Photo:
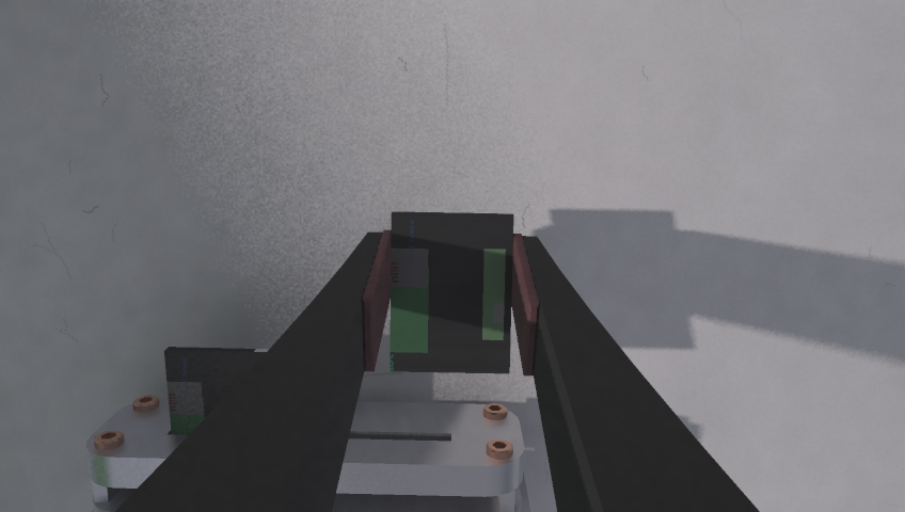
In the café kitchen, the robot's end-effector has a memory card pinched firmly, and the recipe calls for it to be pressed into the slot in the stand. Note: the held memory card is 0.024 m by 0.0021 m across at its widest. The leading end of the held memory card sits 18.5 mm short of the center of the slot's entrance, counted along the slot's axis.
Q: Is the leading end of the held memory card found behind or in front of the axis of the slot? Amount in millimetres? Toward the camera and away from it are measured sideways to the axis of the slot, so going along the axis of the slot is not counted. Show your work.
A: Leading end at [449, 371], slot at [393, 435]
Gap along the axis ≈ 18.5 mm
Pushed straight in, it lands at [447, 454]
Its miss has a component of 18.4 px toward the viewer
Scale that way ≈ 2.36 px/mm
Offset = 18.4 / 2.36 = 7.8 mm
Answer: in front, 7.8 mm
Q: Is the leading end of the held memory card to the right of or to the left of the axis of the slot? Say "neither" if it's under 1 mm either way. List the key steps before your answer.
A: Leading end at [449, 371], slot at [393, 435]
Gap along the axis ≈ 18.5 mm
Pushed straight in, it lands at [447, 454]
Its miss has a component of 54.3 px to the right
Scale that way ≈ 4.68 px/mm
Offset = 54.3 / 4.68 = 11.6 mm
Answer: right
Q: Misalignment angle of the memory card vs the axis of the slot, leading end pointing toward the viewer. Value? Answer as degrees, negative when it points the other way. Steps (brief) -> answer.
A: If it were straight, the memory card would be seen about 67° from end-on
It's seen about 76° from end-on
Its tail end leans 76 - 67 = 9° away from the viewer, so its leading end points toward the viewer
Answer: 9
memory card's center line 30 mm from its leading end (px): [452, 222]
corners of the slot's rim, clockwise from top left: [337, 430], [451, 433], [451, 441], [334, 438]
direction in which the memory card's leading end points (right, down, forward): [-0.02, 1.00, 0.09]
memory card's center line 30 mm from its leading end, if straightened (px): [453, 225]
